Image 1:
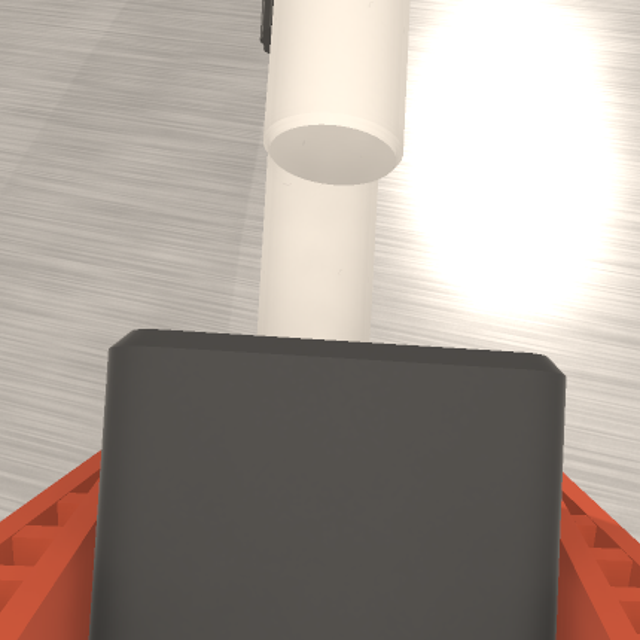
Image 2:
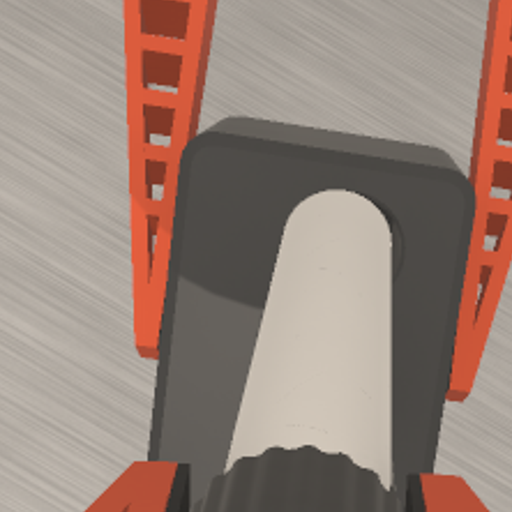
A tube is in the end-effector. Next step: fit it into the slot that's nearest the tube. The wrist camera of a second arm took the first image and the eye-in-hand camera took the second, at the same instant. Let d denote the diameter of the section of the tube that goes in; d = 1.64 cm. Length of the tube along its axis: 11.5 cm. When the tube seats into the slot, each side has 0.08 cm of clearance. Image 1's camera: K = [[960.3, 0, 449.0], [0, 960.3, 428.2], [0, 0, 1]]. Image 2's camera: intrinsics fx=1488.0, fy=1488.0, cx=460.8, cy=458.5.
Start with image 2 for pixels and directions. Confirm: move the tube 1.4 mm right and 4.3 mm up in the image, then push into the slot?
No. That move goes the wrong way. Swing the tube's rear end 8° up in the image, pivoting on its tip. Shift the tube 1.4 mm right and 4.3 mm down in the image. Then guide it straight in.
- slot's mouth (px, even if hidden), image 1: (306, 354)
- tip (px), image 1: (333, 156)
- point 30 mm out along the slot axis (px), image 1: (319, 109)
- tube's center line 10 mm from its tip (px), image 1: (338, 79)
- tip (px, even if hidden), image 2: (337, 241)
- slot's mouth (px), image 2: (348, 248)
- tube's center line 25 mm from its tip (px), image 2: (331, 291)
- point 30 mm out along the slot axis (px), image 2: (346, 276)
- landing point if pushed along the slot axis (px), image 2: (339, 223)
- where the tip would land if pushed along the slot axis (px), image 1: (322, 351)
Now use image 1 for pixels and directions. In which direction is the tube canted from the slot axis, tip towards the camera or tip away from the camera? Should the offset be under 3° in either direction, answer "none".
towards
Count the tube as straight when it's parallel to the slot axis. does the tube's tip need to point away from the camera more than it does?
yes
